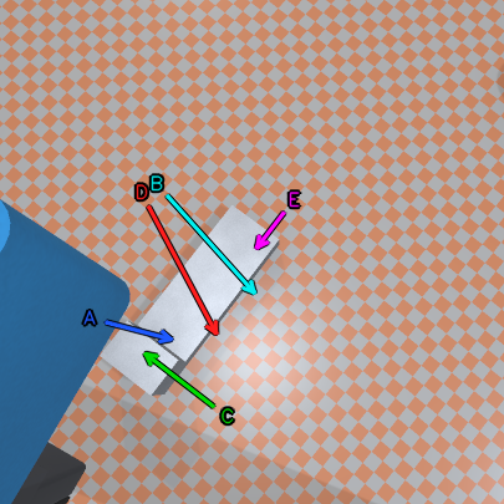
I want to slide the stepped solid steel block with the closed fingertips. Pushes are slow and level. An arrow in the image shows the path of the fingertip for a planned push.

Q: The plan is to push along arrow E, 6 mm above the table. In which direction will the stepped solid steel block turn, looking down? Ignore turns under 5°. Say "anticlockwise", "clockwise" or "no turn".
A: no turn
